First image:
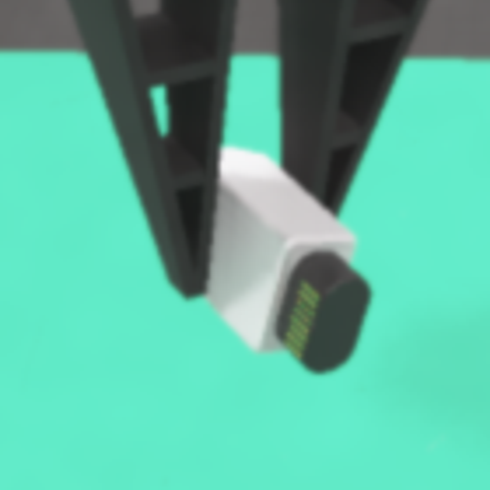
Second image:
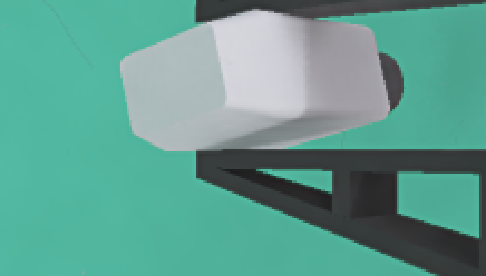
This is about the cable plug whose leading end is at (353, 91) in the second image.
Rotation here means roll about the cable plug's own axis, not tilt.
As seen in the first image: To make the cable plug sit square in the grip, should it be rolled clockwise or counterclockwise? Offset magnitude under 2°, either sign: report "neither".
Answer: Counterclockwise
